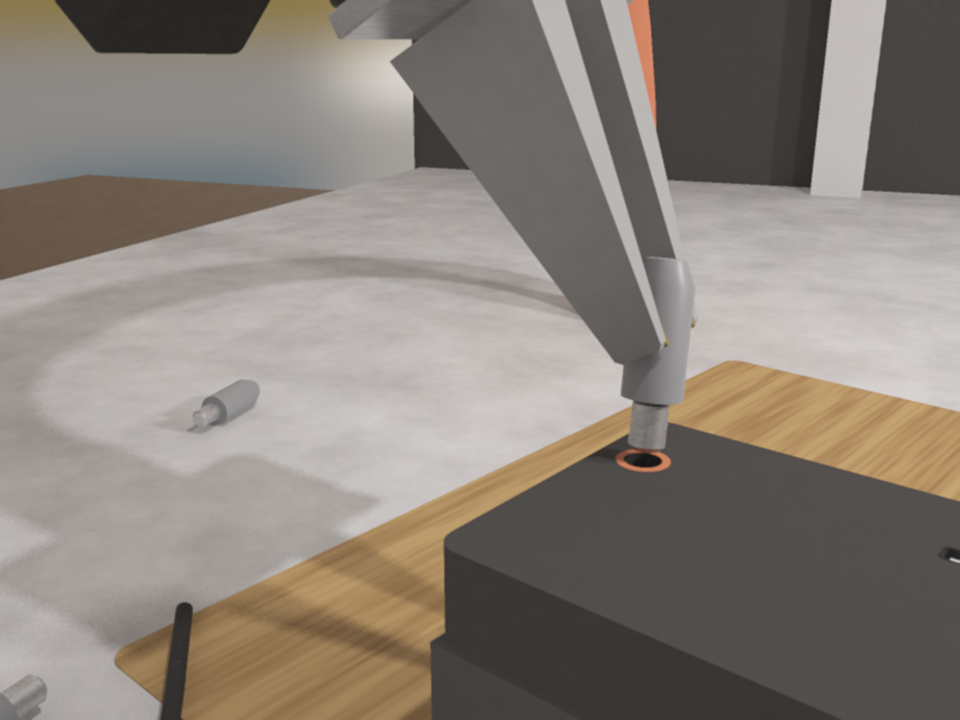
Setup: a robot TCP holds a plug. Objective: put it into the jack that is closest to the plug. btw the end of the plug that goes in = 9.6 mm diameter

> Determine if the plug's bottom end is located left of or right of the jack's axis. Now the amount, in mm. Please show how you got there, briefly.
Lower end at (645, 449), jack at (643, 460)
Gap along the axis ≈ 3.1 mm
Pushed straight in, it lands at (645, 460)
Its miss has a component of 2.2 px right
Scale that way ≈ 3.83 px/mm
Offset = 2.2 / 3.83 = 0.6 mm
So: Right, 0.6 mm
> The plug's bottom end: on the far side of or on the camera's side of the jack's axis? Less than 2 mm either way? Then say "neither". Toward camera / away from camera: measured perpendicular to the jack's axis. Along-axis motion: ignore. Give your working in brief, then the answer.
Lower end at (645, 449), jack at (643, 460)
Gap along the axis ≈ 3.1 mm
Pushed straight in, it lands at (645, 460)
Its miss has a component of 0.4 px towards the camera
Scale that way ≈ 1.53 px/mm
Offset = 0.4 / 1.53 = 0.3 mm
So: neither
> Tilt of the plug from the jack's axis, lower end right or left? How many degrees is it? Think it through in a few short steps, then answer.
Lower end at (645, 449)
50 mm back along its center line: (666, 259)
If it were straight, that would be at (657, 263)
The difference has a component of 9.0 px right
At about 4.05 px/mm, that's 9.0 / 4.05 = 2.2 mm
Its tail end leans asin(2.2 / 50) = 3° that way, so its lower end points left
So: Left, 3 deg
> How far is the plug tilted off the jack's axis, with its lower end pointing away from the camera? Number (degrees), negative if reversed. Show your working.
If it were straight, the plug would be seen about 67° from end-on
It's seen about 77° from end-on
Its tail end leans 77 - 67 = 10° away from the camera, so its lower end points towards the camera
So: -10
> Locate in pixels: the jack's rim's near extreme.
(642, 468)
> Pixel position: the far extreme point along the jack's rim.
(643, 452)
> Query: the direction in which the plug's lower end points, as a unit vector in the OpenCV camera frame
[-0.08, 0.98, 0.16]
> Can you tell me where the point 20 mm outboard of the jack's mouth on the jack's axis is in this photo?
(647, 389)
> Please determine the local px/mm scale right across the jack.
3.8
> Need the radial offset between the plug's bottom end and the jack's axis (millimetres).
0.6 mm
